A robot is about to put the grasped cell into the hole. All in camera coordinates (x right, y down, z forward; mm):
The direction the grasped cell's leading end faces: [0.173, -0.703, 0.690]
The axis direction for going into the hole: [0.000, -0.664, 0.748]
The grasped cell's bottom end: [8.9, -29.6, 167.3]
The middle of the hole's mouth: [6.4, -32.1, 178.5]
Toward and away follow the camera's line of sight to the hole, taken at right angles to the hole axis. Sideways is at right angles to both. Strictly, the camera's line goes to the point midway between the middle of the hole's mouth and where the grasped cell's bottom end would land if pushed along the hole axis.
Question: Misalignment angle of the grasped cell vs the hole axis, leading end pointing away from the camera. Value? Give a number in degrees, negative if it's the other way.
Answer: -3
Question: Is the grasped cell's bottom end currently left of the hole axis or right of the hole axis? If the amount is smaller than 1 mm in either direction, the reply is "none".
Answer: Right
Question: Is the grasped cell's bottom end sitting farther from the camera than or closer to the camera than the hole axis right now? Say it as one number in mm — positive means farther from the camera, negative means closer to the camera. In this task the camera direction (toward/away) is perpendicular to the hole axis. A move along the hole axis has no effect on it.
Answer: -5.4
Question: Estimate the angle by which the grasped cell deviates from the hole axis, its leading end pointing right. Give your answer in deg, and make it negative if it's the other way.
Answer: 10
